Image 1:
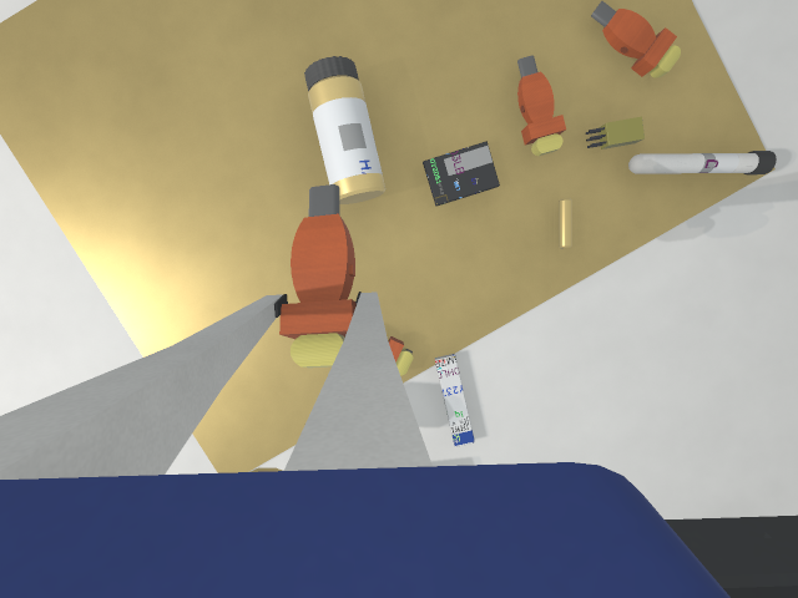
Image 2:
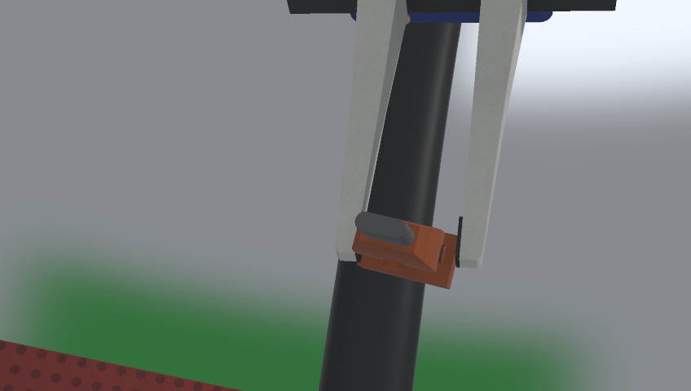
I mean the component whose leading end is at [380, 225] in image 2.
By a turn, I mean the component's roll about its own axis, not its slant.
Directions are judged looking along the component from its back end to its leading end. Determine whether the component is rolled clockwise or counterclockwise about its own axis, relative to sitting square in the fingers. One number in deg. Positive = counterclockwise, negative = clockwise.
10

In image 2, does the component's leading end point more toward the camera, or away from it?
toward

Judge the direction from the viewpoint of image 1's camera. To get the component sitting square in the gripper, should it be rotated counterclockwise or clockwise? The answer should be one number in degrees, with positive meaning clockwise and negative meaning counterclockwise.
10

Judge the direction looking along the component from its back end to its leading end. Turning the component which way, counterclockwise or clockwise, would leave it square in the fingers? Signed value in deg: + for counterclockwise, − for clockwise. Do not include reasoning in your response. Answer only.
-10

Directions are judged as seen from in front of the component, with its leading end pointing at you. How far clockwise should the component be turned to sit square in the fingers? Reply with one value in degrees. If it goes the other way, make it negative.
-10
